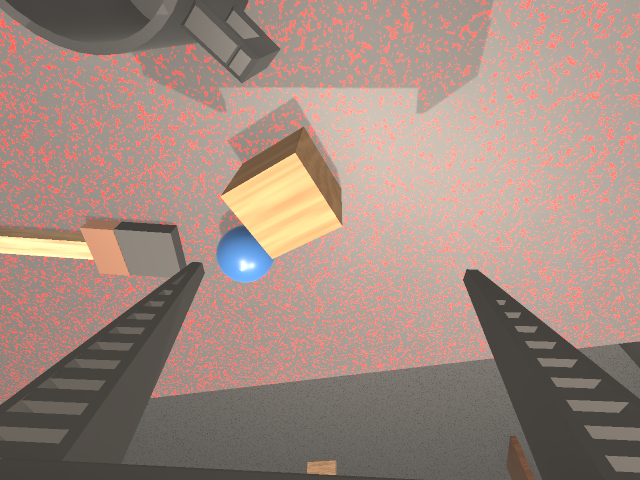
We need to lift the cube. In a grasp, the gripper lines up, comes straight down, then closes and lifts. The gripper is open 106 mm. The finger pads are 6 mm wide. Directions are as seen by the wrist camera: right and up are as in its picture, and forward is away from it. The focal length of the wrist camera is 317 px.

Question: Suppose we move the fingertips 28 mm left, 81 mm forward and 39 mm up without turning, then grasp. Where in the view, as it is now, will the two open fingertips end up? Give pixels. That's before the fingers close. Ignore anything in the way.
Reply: (206, 198) and (365, 201)

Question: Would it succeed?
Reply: Yes

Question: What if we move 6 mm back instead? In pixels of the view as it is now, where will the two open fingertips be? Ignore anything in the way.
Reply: (198, 268) and (471, 276)

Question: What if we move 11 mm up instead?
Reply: (203, 240) and (464, 246)

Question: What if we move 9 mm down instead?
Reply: (203, 290) and (464, 298)

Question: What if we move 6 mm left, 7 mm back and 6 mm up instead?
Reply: (181, 253) and (457, 260)

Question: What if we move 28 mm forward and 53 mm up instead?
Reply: (223, 156) and (438, 158)

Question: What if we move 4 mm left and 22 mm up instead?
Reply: (194, 213) and (455, 218)

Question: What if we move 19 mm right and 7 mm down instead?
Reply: (249, 283) and (512, 291)

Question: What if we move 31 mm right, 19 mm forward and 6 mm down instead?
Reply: (283, 277) and (512, 284)
